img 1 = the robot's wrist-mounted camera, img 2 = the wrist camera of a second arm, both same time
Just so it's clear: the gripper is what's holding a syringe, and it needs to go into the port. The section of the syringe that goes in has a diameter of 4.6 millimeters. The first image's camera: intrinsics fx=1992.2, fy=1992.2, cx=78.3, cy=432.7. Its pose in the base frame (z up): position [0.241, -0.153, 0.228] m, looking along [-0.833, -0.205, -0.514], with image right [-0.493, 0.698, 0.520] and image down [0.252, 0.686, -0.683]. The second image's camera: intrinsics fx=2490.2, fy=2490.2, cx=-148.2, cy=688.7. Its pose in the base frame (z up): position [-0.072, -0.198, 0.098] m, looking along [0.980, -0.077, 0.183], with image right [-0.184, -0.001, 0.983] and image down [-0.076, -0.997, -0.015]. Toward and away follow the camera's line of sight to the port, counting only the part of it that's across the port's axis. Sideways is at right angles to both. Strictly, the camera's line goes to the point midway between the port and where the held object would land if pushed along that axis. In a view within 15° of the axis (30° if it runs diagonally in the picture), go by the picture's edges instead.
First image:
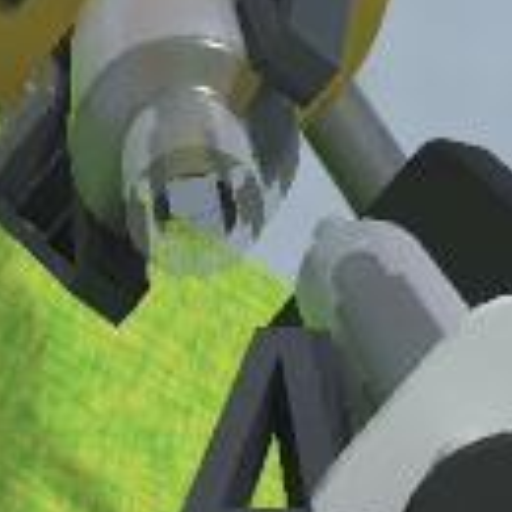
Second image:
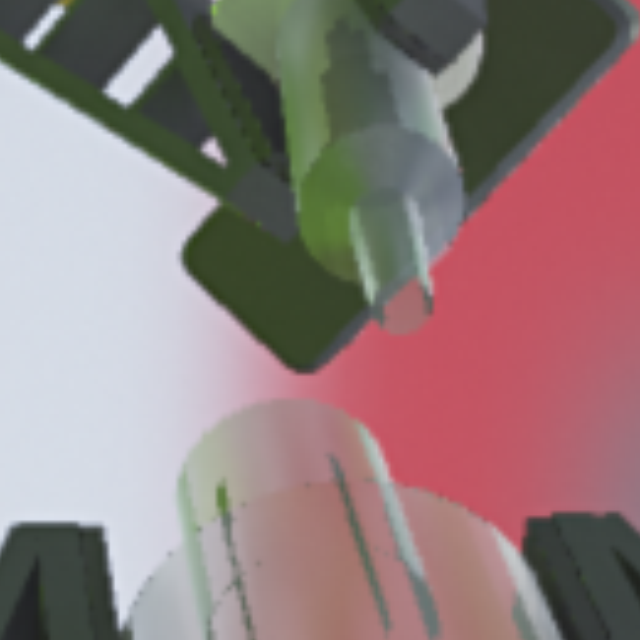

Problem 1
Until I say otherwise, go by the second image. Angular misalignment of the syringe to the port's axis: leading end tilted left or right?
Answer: left
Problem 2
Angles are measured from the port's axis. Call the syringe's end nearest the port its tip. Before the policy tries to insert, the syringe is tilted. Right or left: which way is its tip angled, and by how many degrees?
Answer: Left, 4.0 degrees
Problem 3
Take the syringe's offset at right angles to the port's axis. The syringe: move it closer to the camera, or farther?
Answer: Farther
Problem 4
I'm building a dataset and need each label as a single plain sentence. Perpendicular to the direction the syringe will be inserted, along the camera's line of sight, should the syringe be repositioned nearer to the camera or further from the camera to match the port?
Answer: It should be repositioned further from the camera.
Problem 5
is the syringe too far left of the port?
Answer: no
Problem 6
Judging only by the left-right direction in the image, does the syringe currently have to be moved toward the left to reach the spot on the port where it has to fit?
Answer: Yes
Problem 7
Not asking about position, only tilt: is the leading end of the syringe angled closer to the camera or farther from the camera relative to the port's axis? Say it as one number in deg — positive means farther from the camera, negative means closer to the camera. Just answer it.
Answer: -5.8
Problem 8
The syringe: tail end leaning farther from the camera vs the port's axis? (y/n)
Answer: yes
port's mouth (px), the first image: (195, 213)
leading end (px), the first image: (333, 234)
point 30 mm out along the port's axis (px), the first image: (214, 335)
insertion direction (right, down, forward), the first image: [0.00, -0.43, 0.90]
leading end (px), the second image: (402, 306)
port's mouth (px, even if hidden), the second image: (280, 492)
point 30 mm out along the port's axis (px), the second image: (225, 293)
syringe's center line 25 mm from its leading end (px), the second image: (375, 181)
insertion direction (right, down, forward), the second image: [-0.01, 0.54, -0.84]
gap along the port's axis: 5.8 mm
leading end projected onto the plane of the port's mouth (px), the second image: (419, 346)
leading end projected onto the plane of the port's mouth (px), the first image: (326, 214)
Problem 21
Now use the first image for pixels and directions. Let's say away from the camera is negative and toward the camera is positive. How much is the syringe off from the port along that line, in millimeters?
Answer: -3.4 mm
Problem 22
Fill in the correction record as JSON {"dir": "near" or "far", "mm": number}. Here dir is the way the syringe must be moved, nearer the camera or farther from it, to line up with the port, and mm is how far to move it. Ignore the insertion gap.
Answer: {"dir": "near", "mm": 3.4}
